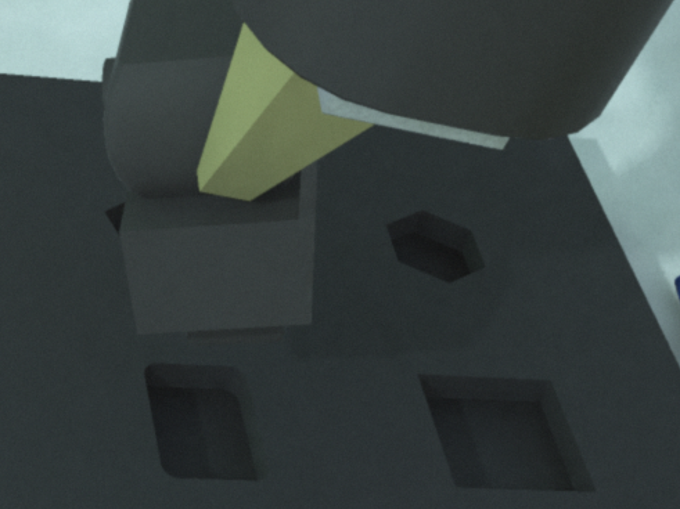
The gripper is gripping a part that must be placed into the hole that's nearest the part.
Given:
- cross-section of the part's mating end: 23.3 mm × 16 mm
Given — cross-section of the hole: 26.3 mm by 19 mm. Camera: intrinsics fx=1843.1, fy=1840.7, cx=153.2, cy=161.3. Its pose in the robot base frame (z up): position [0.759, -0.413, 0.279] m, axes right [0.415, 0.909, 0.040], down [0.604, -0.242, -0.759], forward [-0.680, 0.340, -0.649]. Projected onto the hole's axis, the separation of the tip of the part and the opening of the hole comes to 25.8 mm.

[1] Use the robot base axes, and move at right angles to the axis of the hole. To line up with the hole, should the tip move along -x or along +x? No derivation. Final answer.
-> +x
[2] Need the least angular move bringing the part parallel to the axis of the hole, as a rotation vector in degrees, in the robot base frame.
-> [-14, 17, -2]
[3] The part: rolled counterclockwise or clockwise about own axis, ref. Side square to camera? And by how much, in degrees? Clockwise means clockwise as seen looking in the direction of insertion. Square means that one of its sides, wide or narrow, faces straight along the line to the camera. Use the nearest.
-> 7.8 deg clockwise
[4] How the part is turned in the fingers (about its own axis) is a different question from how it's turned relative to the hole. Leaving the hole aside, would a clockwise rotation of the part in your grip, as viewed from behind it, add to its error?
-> Yes
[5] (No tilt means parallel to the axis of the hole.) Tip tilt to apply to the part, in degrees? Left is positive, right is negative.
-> +21.9°
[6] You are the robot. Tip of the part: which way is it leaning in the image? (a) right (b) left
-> a
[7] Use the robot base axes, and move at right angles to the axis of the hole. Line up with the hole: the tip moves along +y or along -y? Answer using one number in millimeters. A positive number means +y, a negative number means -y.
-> -1.0
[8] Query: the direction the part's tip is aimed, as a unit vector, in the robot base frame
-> [0.24, 0.09, -0.97]
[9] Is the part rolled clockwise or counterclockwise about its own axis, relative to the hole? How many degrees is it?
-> 14.2 deg clockwise
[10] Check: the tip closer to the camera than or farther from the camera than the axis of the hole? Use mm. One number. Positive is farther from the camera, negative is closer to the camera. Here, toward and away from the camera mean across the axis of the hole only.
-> 2.4
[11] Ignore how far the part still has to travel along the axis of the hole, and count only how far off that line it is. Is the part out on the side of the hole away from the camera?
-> Yes
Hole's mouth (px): (205, 420)
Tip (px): (240, 304)
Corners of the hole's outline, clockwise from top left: (141, 362), (244, 367), (272, 481), (163, 477)
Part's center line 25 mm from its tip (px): (222, 174)
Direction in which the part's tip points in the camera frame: [0.14, 0.86, 0.49]
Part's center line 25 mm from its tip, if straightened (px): (278, 191)
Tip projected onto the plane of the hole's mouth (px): (205, 409)
